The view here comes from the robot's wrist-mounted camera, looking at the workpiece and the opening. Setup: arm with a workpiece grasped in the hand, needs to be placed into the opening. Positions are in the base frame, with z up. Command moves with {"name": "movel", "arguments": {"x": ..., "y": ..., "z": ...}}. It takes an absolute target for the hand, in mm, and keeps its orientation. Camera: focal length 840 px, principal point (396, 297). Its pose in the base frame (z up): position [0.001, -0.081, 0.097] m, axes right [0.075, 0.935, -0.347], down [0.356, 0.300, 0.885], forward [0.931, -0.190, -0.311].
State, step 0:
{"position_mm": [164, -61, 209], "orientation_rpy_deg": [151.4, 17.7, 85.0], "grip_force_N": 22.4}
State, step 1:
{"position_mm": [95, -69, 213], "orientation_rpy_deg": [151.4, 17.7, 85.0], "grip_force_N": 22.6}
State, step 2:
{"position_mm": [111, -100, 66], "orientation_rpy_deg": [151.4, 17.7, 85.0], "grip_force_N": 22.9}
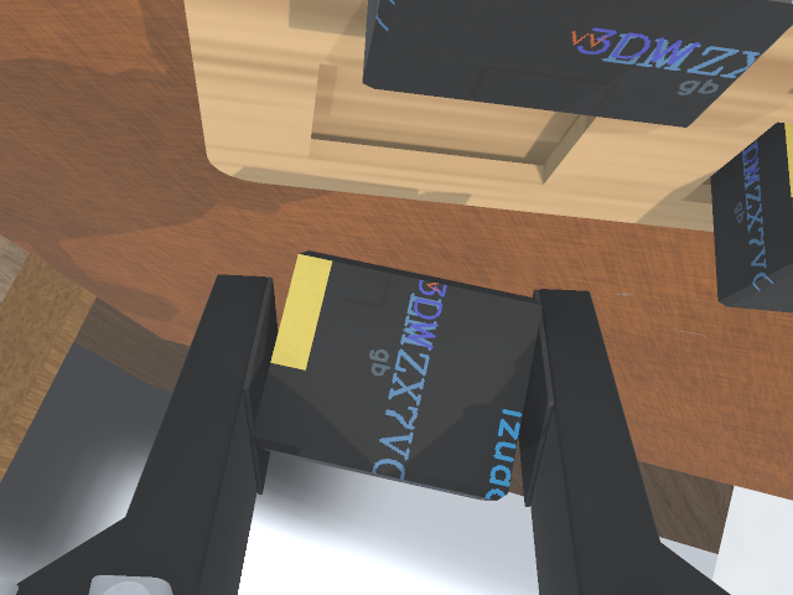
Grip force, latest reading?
22.9 N
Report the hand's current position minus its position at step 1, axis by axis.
[16, -31, -147]
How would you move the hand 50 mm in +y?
{"name": "movel", "arguments": {"x": 111, "y": -50, "z": 66}}
